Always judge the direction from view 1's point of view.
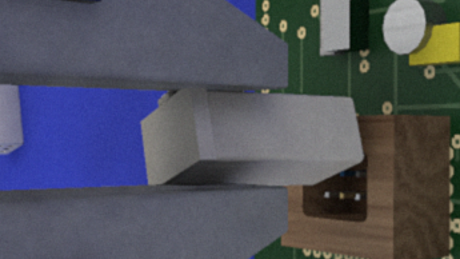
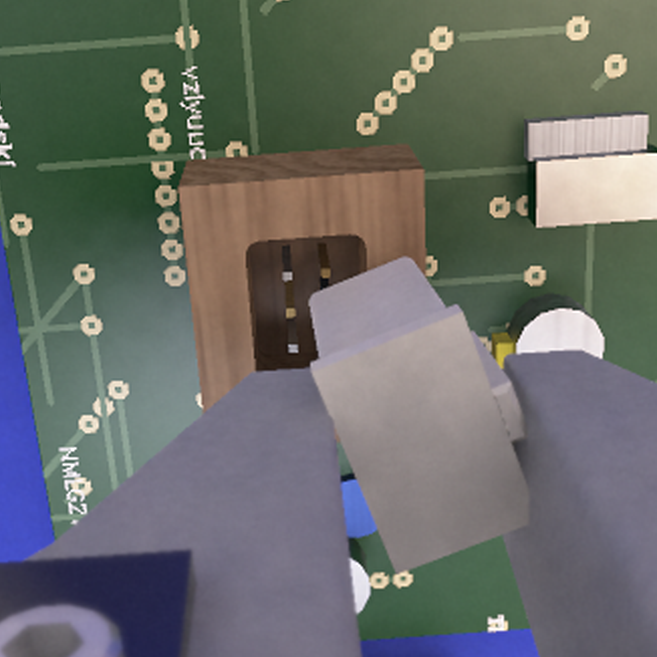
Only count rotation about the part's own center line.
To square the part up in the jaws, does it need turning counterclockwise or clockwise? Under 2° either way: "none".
clockwise
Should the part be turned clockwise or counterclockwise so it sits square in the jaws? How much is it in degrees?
18° clockwise
